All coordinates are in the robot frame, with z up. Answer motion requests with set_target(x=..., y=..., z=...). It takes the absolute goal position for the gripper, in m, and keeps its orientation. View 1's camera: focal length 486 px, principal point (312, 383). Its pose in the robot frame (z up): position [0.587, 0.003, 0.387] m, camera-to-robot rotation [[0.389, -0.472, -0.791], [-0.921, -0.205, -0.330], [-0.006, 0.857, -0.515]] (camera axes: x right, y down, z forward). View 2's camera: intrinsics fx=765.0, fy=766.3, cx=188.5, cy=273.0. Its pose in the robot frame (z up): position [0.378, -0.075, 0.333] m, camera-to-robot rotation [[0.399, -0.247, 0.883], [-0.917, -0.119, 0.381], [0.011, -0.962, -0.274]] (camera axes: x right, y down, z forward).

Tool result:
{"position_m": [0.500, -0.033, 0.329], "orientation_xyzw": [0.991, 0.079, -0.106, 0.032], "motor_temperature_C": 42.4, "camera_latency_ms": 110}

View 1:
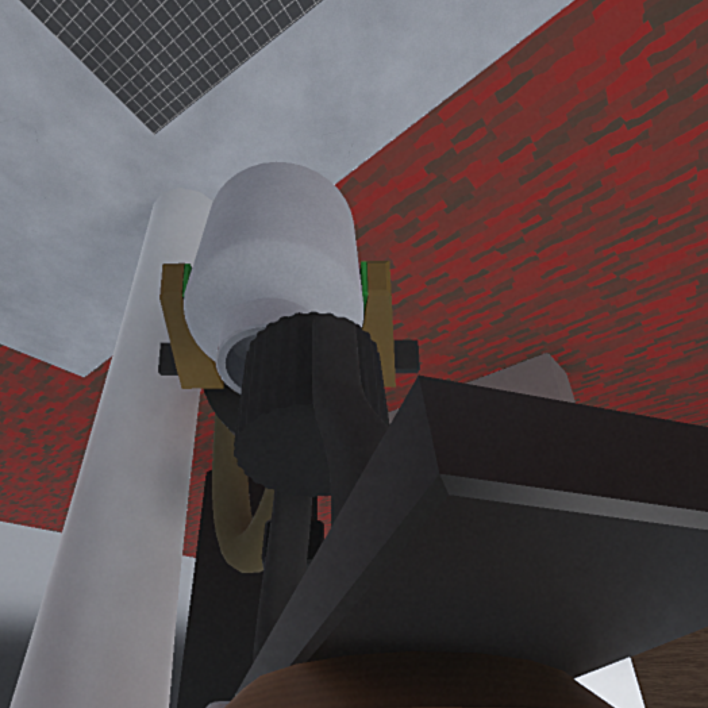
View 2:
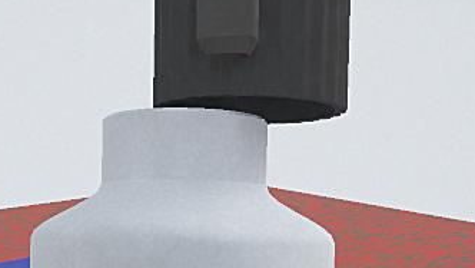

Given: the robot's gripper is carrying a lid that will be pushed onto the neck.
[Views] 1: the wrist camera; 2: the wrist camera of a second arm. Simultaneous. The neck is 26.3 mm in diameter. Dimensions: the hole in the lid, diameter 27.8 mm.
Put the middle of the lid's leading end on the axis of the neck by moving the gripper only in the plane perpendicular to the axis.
set_target(x=0.493, y=-0.025, z=0.330)
